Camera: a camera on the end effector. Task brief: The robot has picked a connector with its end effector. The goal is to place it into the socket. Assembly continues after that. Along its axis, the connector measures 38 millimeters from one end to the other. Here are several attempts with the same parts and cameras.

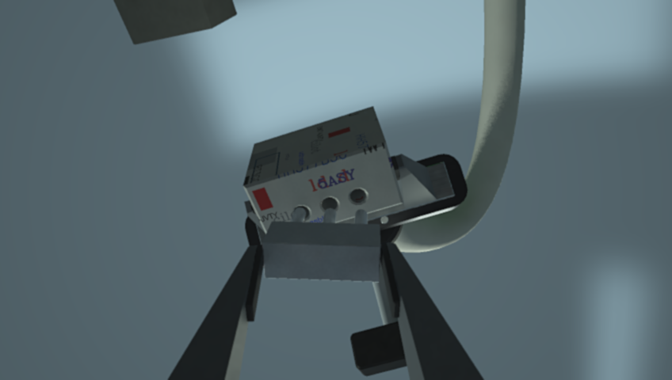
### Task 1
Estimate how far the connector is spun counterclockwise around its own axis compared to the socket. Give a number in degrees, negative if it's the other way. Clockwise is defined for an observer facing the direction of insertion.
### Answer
-18

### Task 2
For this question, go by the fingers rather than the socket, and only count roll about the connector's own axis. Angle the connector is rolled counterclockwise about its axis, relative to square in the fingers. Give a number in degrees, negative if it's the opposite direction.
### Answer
0

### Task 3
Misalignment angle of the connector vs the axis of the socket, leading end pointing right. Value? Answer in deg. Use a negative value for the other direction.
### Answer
6

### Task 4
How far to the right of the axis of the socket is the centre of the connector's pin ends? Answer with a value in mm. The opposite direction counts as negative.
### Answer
0
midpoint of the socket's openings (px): (329, 205)
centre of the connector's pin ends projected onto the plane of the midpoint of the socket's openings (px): (329, 205)
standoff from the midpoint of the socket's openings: 6 mm

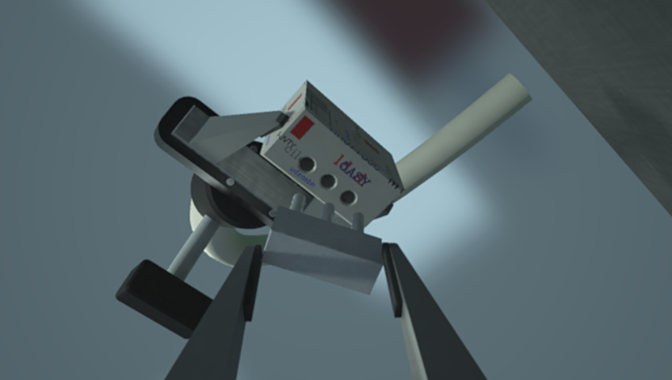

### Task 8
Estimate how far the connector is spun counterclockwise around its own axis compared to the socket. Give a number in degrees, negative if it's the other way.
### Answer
24

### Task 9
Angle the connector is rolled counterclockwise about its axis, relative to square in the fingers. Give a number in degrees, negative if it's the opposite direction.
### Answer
-19

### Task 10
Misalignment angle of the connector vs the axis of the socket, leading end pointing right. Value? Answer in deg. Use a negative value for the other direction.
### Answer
5

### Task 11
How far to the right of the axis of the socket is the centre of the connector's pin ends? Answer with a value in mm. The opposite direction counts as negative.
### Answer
0
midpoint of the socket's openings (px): (328, 181)
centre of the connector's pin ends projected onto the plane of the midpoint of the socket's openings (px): (327, 182)
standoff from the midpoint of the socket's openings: 23 mm

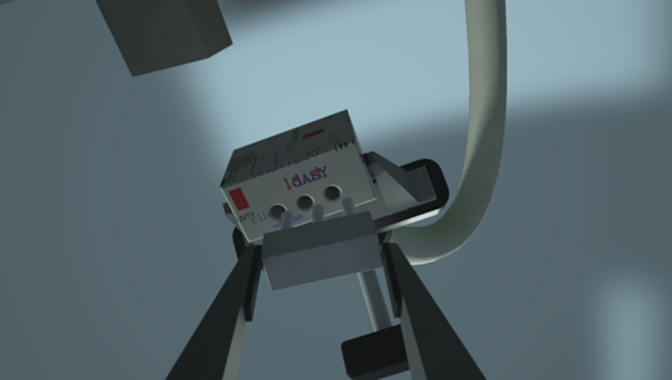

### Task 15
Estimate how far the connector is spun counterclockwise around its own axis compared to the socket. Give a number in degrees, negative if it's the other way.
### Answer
-8

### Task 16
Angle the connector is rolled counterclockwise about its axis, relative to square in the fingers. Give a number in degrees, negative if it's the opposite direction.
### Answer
11

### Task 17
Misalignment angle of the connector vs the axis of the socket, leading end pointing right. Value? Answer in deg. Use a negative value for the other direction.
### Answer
-2

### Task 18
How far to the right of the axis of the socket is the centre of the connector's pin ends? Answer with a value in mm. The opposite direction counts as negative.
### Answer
5
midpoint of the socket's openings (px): (305, 203)
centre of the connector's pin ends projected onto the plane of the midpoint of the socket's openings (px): (316, 196)
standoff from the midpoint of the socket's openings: 11 mm

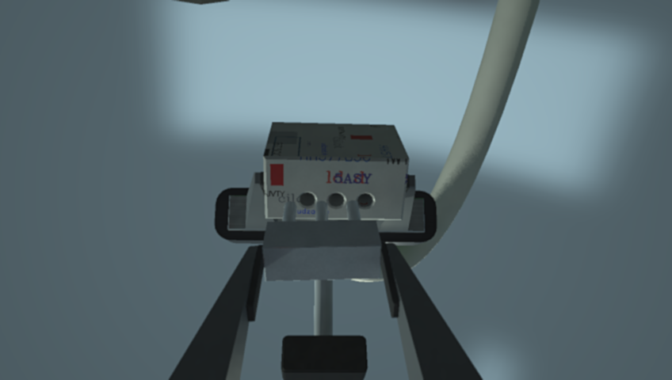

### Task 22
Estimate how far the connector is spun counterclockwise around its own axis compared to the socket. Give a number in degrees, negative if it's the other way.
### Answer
2

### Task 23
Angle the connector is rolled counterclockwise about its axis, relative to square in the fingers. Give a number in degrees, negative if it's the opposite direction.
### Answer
0

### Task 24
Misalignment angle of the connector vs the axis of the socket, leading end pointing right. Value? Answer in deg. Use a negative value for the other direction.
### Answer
0

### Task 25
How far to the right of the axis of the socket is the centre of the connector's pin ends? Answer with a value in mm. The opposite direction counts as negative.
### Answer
-6
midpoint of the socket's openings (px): (336, 200)
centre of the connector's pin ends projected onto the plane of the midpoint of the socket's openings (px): (321, 192)
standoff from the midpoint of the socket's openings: 11 mm

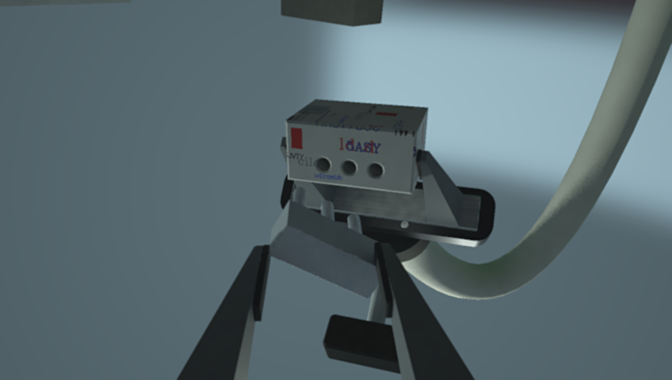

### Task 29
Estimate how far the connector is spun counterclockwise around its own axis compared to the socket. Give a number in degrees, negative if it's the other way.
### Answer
-30

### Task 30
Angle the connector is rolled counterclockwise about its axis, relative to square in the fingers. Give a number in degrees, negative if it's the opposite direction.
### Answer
-30

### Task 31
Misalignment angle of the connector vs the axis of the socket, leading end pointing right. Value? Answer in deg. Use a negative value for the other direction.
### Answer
-18

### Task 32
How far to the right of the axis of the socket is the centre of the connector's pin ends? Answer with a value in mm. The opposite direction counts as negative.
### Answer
0
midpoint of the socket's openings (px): (348, 167)
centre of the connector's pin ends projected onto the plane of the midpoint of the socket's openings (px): (348, 176)
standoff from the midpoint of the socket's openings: 31 mm

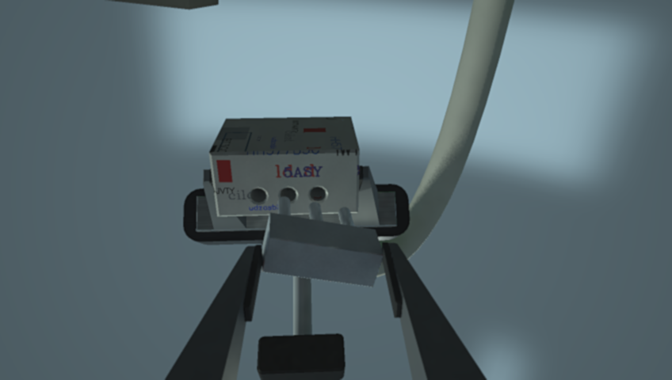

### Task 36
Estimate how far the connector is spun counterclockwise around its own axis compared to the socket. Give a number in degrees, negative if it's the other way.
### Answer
-14

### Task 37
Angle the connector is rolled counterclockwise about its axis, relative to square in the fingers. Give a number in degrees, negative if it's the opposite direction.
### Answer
-14

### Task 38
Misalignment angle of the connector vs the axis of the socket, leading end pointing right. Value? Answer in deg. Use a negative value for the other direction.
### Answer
-4

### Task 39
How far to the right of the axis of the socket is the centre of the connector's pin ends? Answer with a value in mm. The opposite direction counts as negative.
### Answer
11
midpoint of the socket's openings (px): (288, 195)
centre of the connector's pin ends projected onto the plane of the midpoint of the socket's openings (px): (314, 196)
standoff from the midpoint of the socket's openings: 9 mm

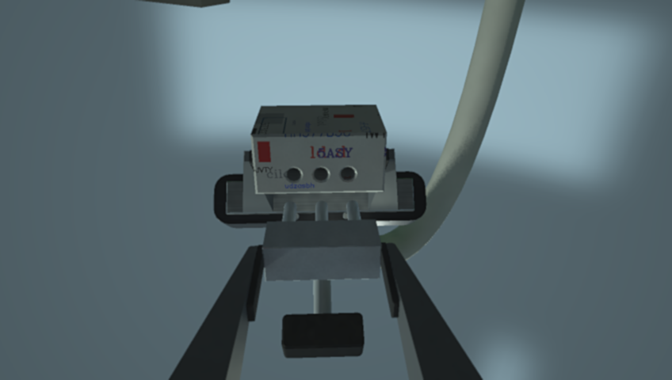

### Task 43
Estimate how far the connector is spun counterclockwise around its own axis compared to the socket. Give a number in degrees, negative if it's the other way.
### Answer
0

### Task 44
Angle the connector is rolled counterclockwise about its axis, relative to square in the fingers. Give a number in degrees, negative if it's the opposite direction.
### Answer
0

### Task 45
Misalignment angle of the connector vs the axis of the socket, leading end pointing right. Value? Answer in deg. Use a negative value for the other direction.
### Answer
0

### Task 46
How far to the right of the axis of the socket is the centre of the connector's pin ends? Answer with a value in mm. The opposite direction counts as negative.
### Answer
0
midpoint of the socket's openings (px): (320, 174)
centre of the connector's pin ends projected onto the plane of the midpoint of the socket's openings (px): (320, 174)
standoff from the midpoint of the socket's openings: 29 mm

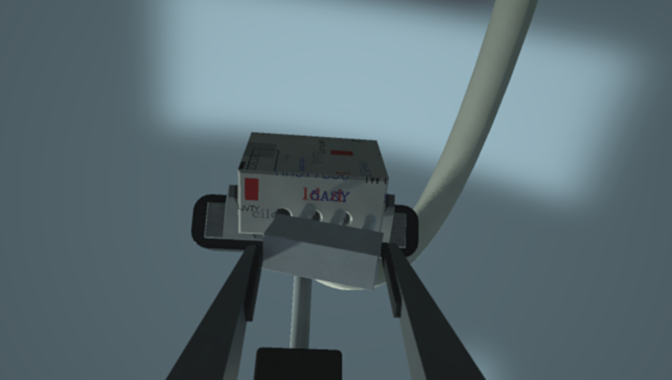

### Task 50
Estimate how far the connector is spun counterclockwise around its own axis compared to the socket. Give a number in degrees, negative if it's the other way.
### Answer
-1

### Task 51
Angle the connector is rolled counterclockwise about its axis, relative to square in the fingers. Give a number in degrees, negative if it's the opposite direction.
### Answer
-6

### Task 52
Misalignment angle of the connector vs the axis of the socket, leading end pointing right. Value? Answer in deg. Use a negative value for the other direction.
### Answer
13

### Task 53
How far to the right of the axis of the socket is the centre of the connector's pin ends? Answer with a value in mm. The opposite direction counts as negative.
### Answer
11
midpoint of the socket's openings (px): (312, 217)
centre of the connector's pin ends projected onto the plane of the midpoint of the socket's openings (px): (339, 208)
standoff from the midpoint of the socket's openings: 4 mm
